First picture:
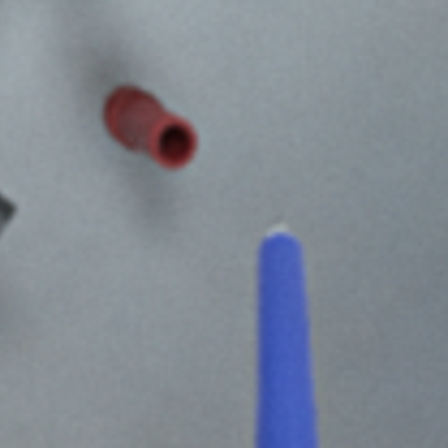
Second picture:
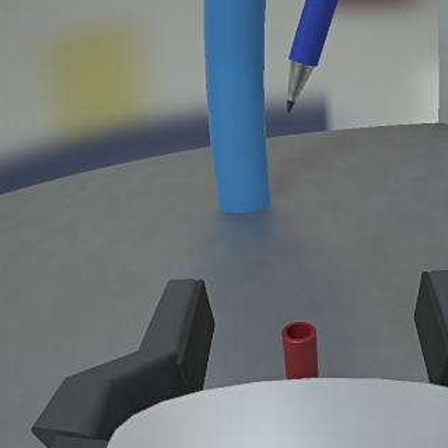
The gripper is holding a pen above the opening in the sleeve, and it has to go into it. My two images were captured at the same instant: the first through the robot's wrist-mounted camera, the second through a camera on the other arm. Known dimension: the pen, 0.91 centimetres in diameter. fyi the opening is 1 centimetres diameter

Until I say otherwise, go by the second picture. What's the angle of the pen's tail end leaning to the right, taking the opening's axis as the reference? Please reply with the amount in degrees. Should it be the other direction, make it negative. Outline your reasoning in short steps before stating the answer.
Leading end at (288, 112)
30 mm back along its center line: (315, 21)
If it were straight, that would be at (281, 18)
The difference has a component of 33.2 px to the right
At about 3.4 px/mm, that's 33.2 / 3.4 = 9.8 mm
Its tail end leans asin(9.8 / 30) = 19° that way, so its leading end points to the left
So: 19
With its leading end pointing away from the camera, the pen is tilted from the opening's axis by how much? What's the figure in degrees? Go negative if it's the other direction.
10
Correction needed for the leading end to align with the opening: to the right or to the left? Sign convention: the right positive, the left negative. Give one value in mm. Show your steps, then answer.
Leading end at (288, 112), opening at (298, 331)
Gap along the axis ≈ 81.6 mm
Pushed straight in, it lands at (303, 328)
Its miss has a component of 4.4 px to the right
Scale that way ≈ 2.57 px/mm
Offset = 4.4 / 2.57 = 1.7 mm
So: -1.7
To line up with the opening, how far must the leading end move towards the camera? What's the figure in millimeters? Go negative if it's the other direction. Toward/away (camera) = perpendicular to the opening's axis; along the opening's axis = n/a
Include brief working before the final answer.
The second picture: leading end at (288, 112), opening at (298, 331)
The first picture: leading end at (278, 220), opening at (174, 143)
Let g be the gap along the axis, d the offset away from the second picture's camera, and s the offset to the right in the second picture
s ≈ 1.7 mm
In the second picture it looks 66.7 mm out along the axis: 0.81 g + 0.59 d = 66.7
In the first picture it looks 25.3 mm out along the axis: 0.3 g + 0.95 d - 0.1 s = 25.3
Solving: g = 81.6 mm, d = 1.0 mm
So: 1.0
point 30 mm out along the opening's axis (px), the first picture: (206, 163)
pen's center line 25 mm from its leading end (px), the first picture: (280, 274)
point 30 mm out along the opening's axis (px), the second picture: (293, 262)
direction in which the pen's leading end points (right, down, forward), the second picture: [-0.27, 0.76, 0.59]
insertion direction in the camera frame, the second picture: [0.07, 0.87, 0.49]
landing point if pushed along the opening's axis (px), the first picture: (174, 152)
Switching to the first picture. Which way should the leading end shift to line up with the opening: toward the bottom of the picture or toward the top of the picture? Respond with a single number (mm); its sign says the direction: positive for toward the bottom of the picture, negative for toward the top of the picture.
-2.2
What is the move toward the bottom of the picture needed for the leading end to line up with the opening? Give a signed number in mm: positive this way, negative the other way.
-2.2
